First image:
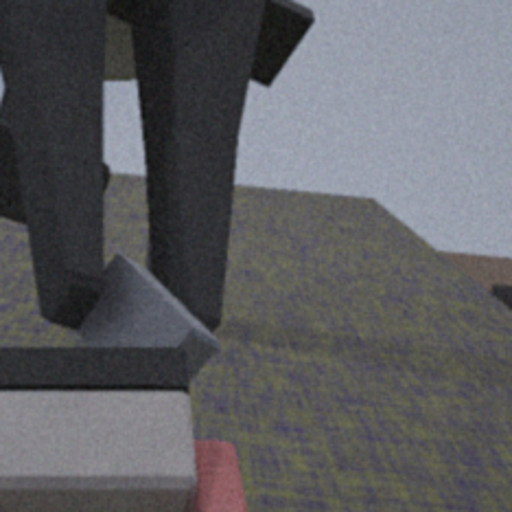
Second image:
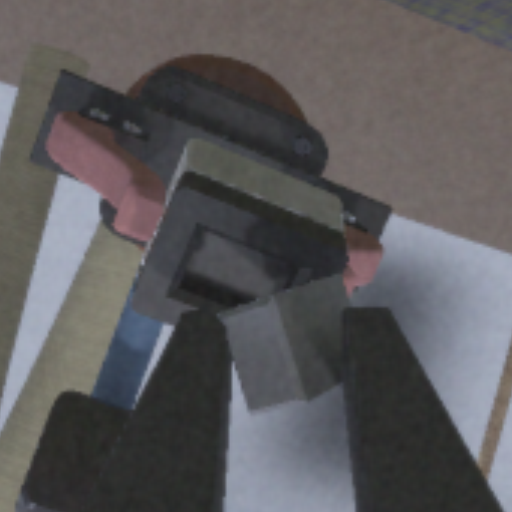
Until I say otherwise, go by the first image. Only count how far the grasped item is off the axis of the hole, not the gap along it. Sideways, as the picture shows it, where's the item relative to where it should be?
Too far right

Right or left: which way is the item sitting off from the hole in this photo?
right

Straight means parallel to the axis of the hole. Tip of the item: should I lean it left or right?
Left.

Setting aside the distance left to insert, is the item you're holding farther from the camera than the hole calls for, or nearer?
Farther

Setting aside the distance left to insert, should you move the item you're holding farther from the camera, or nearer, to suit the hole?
Nearer

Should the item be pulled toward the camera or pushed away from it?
pulled
